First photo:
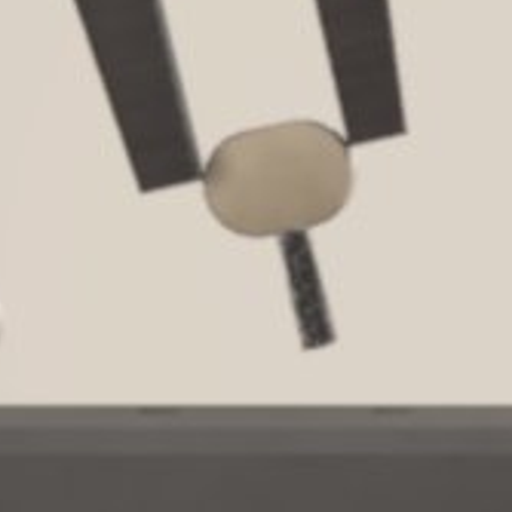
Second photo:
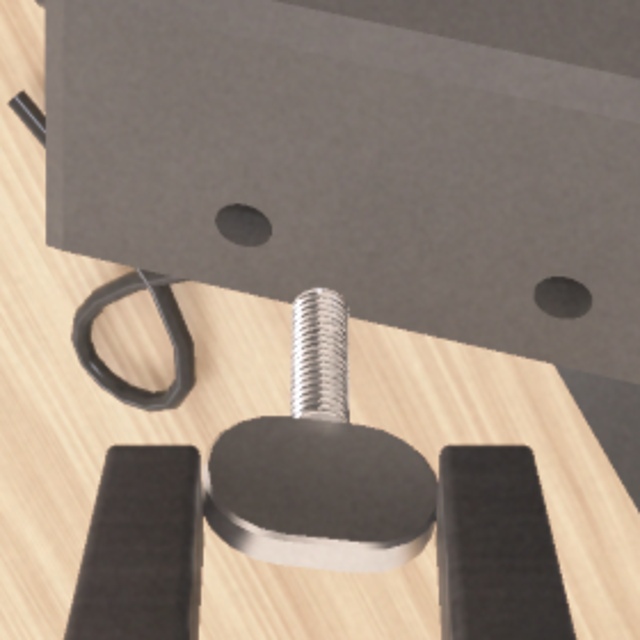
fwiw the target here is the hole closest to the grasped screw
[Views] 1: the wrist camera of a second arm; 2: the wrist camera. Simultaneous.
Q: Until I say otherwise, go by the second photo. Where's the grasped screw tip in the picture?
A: (320, 307)
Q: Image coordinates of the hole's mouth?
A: (243, 225)
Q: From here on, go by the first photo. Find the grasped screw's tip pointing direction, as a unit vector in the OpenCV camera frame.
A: [0.22, 0.97, 0.11]
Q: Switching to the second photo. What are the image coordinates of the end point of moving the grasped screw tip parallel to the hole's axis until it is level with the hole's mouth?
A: (340, 242)
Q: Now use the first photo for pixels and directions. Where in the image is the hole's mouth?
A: (392, 410)
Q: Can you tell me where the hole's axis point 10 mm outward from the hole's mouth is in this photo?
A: (392, 310)
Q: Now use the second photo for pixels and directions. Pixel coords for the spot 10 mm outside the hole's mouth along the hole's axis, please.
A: (206, 325)
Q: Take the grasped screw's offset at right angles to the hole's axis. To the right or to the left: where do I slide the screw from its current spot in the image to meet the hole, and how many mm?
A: To the left, 7 mm
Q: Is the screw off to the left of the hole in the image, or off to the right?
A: It's off to the right.
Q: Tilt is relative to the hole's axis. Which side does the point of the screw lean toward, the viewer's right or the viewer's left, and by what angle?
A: The viewer's left, 12°
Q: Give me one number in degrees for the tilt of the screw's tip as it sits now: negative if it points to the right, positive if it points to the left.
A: +12°
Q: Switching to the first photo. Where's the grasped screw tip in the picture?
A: (319, 345)
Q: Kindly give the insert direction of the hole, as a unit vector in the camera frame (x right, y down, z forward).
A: [0.00, 1.00, 0.00]
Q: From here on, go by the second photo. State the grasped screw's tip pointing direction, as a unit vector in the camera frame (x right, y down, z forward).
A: [0.00, -0.57, 0.82]
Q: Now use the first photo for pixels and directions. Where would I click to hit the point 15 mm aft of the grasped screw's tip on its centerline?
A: (284, 199)
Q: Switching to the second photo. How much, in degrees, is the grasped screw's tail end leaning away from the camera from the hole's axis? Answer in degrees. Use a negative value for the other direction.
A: -8
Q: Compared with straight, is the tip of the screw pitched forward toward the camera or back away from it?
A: The tip is pitched back away from the camera.
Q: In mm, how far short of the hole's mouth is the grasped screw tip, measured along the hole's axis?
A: 7 mm
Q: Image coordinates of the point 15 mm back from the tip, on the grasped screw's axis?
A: (320, 466)
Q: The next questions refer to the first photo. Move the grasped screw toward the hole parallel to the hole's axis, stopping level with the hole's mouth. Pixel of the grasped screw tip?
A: (319, 411)
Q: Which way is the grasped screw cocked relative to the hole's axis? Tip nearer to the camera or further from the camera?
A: further
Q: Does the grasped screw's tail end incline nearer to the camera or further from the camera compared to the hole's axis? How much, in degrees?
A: 5 deg nearer
